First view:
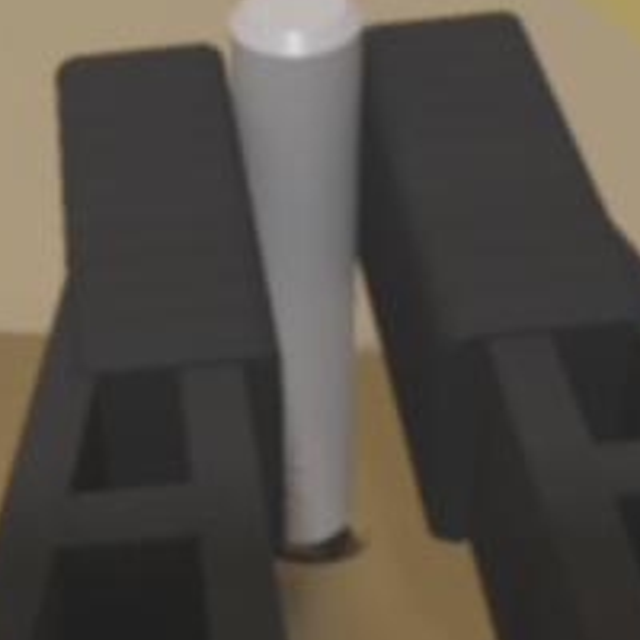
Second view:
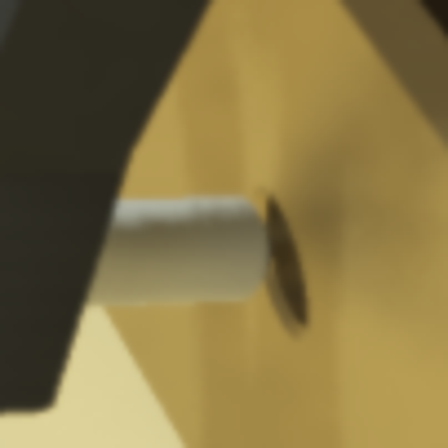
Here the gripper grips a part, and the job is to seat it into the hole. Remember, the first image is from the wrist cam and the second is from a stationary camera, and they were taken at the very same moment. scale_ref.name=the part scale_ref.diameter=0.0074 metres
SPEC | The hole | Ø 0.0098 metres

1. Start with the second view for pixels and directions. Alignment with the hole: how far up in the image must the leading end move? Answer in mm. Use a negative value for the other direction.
-1.6
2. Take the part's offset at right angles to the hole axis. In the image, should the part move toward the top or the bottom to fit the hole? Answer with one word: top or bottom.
bottom
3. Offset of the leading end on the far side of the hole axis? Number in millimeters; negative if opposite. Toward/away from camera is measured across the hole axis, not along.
-1.6
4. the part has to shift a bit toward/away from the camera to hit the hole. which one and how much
away, 1.6 mm
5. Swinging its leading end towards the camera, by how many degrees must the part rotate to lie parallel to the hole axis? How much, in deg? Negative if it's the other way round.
21
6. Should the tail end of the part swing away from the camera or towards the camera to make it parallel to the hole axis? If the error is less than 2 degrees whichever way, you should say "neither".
Away
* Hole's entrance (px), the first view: (294, 526)
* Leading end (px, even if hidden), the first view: (299, 511)
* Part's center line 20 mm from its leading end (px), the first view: (297, 308)
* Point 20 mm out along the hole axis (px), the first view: (327, 272)
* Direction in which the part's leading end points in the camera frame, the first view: [0.10, 0.74, 0.67]
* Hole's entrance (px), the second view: (279, 262)
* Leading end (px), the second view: (248, 248)
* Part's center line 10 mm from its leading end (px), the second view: (131, 252)
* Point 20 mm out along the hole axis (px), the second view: (15, 333)
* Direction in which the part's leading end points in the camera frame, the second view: [0.84, 0.03, 0.54]
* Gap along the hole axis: 2.4 mm
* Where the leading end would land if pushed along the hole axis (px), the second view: (279, 240)
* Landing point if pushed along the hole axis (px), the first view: (295, 540)
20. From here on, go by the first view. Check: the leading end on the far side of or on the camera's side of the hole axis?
Camera's side
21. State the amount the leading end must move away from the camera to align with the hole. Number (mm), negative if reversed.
2.2
